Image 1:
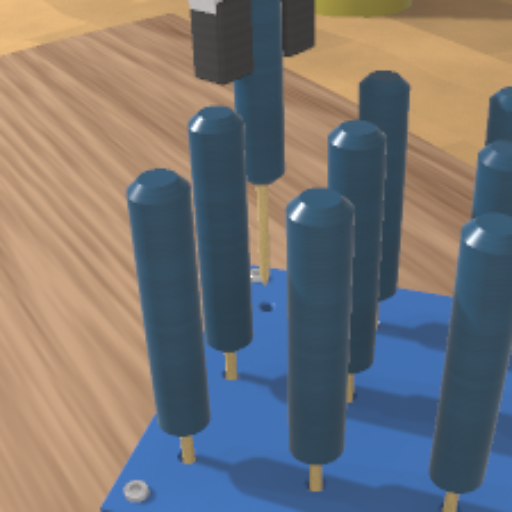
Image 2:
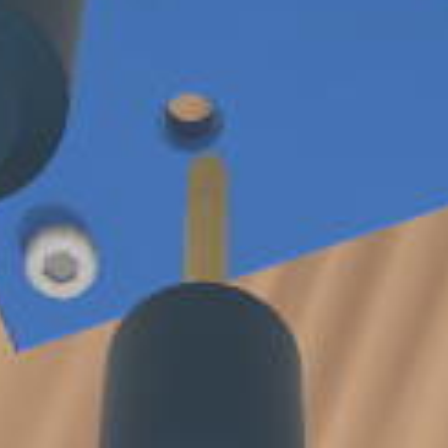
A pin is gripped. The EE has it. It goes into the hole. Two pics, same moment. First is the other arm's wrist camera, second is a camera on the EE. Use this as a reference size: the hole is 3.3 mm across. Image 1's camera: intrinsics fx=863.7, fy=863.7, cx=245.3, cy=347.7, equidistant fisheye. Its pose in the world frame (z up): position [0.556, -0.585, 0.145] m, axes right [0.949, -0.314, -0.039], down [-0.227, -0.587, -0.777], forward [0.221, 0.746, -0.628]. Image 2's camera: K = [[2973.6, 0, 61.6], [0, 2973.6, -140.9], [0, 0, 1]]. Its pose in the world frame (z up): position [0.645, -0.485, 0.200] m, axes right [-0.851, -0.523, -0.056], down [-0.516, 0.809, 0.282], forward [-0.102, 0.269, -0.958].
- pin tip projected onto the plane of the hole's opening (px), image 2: (209, 110)
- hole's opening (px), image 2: (189, 121)
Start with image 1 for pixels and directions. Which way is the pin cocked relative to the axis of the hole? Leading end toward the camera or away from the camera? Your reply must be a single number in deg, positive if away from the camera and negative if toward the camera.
0
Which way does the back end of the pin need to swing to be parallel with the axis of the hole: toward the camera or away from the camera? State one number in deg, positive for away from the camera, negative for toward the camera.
0
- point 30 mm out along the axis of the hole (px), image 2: (181, 320)
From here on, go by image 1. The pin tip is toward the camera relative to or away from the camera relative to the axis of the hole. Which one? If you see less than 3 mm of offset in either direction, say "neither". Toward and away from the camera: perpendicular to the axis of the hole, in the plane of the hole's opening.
neither
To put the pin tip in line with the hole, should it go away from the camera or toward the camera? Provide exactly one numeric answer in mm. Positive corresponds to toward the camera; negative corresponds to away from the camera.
-1.5
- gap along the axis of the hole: 7.2 mm
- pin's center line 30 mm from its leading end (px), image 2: (203, 366)
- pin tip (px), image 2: (208, 152)
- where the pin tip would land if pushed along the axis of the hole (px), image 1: (266, 309)
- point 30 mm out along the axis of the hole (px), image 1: (263, 198)
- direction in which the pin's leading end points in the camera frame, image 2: [0.06, -0.28, 0.96]
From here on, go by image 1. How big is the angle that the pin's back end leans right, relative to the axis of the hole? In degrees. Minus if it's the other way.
0
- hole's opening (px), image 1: (267, 306)
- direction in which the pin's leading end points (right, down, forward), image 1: [0.04, 0.78, 0.63]
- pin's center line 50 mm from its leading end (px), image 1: (258, 89)
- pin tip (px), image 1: (265, 285)
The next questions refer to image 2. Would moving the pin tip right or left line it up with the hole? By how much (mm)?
left, 1.3 mm
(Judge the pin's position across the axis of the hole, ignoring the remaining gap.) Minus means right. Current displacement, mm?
-1.3 mm
